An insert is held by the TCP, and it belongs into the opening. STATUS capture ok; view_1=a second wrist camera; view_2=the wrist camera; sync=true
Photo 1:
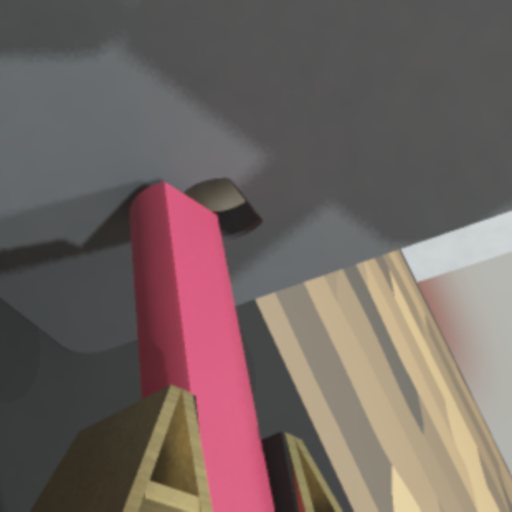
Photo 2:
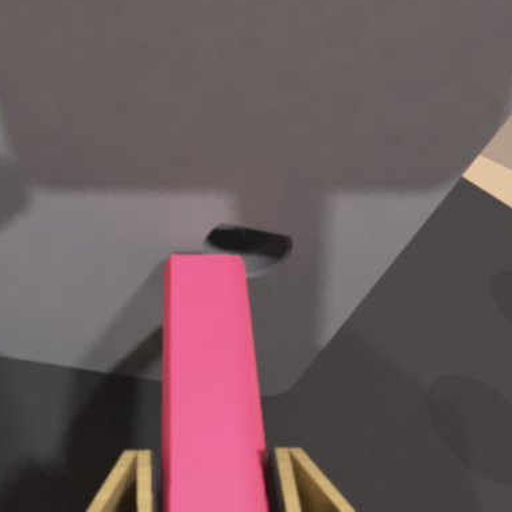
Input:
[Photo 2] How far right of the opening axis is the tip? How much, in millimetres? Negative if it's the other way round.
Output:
-8
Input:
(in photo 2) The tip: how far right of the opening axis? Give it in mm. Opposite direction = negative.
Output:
-8
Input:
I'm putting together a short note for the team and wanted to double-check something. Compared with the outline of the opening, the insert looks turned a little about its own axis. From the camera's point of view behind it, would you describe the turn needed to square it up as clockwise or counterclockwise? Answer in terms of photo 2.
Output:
Clockwise
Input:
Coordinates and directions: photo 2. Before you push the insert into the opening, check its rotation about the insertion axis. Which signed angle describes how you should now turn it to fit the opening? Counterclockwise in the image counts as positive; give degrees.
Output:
-17°
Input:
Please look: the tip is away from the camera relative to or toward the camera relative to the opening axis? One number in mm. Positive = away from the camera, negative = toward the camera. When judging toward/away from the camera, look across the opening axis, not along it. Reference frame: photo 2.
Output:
+2
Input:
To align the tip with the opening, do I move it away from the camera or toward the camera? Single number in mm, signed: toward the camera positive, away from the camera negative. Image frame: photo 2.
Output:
+2
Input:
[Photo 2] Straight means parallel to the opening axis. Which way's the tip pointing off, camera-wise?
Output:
Away from the camera.
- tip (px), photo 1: (173, 211)
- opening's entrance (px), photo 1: (219, 211)
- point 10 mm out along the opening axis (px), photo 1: (228, 262)
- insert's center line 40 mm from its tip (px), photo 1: (207, 467)
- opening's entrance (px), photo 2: (246, 248)
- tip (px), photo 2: (203, 270)
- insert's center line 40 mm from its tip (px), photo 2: (215, 502)
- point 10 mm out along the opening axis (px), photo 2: (253, 295)
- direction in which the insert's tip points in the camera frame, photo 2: [0.05, -0.63, 0.77]
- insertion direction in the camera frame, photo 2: [0.02, -0.68, 0.74]
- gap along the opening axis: 2 mm
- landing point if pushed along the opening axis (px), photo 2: (203, 262)
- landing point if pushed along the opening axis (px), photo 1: (172, 202)
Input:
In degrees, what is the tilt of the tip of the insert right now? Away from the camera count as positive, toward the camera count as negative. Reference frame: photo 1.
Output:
+4°
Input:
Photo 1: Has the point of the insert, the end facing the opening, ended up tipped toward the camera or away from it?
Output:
Away from it
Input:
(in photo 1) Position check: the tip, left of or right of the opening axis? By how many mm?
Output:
left, 7 mm
